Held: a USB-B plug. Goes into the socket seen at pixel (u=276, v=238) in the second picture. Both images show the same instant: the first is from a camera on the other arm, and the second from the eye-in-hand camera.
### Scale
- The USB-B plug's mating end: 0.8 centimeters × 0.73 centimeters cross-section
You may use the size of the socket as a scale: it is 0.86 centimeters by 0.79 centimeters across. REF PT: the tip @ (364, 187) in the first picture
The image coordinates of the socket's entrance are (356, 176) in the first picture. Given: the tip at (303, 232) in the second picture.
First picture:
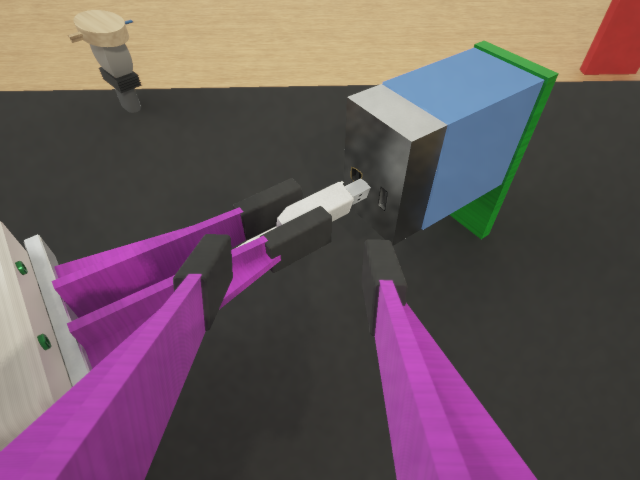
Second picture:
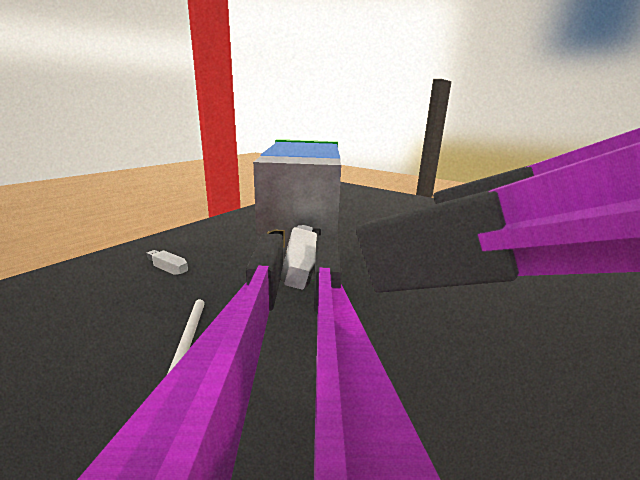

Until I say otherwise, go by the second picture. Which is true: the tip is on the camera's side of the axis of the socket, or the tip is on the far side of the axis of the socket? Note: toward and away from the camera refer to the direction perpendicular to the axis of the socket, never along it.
camera's side
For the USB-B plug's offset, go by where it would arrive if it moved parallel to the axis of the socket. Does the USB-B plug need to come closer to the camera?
No.
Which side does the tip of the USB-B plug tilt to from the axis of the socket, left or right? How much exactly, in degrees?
0.5° left
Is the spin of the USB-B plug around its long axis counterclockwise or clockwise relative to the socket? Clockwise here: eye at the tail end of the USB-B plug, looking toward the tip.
clockwise
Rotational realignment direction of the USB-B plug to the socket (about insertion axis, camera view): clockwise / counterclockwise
counterclockwise
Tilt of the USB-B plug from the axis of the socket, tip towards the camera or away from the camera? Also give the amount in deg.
0.1° towards
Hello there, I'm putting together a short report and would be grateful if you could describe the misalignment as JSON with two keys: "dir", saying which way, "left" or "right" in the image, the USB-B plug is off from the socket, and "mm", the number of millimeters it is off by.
{"dir": "right", "mm": 12.8}
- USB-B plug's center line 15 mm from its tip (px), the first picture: (339, 199)
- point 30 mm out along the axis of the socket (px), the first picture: (308, 199)
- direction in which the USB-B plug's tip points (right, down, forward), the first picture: [0.81, -0.44, 0.38]
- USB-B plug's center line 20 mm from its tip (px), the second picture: (301, 248)
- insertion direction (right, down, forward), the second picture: [0.02, -0.38, 0.92]
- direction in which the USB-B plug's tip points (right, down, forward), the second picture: [0.01, -0.39, 0.92]
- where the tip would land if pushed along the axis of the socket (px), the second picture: (304, 227)
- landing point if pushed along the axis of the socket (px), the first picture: (376, 181)
